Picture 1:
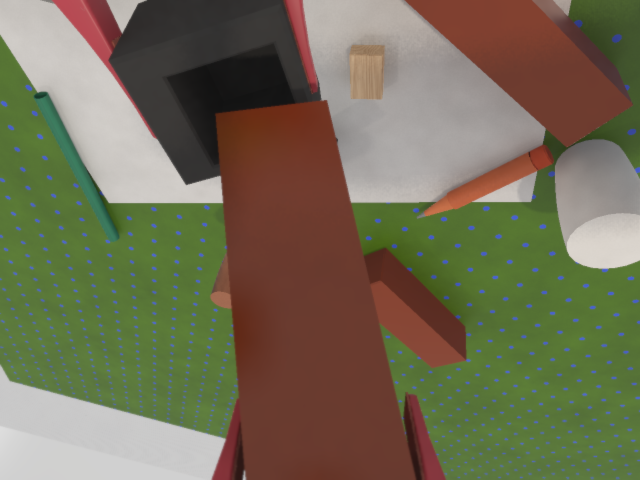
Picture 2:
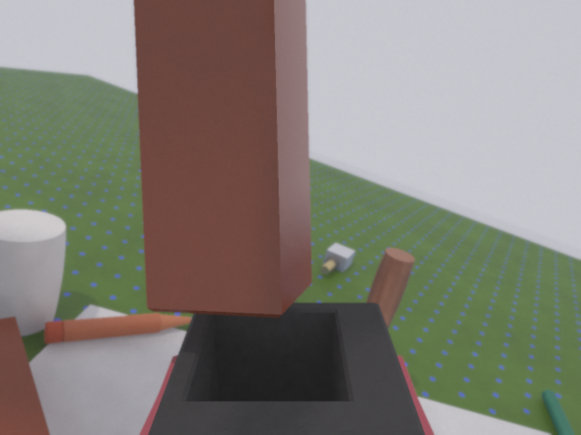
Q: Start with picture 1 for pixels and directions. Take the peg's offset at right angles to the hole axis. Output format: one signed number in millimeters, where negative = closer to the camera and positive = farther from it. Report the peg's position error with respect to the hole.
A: 5.3
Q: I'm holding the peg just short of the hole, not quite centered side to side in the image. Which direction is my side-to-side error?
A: Rightward.
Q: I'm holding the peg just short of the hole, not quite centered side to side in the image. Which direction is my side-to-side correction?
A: Leftward.
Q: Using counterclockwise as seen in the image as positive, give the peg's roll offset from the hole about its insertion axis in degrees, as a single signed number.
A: -14
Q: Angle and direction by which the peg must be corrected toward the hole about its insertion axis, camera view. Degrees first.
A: 14° counterclockwise
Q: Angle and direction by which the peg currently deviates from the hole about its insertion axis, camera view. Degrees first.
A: 14° clockwise
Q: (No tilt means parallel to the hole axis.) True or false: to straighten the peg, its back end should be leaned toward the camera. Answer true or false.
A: true
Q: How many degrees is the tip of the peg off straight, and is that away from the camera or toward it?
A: 15°, toward the camera
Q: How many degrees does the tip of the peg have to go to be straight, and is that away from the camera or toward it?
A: 15°, away from the camera
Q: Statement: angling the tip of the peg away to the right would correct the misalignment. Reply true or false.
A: true
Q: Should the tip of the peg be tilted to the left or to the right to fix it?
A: The tip should be tilted to the right.
